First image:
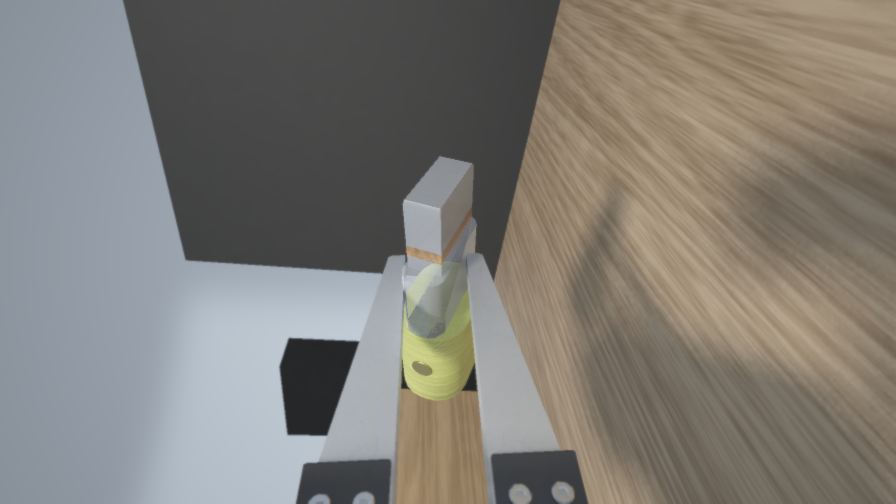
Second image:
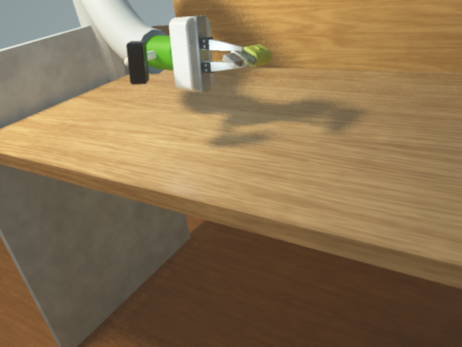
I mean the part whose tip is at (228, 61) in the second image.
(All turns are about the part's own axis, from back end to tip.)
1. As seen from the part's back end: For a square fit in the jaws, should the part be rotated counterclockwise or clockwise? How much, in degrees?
Clockwise, 25°
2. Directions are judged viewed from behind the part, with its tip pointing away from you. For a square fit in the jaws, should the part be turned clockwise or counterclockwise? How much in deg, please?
Clockwise, 25°
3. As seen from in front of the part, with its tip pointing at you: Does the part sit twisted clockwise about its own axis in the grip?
Yes
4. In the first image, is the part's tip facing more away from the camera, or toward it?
Toward
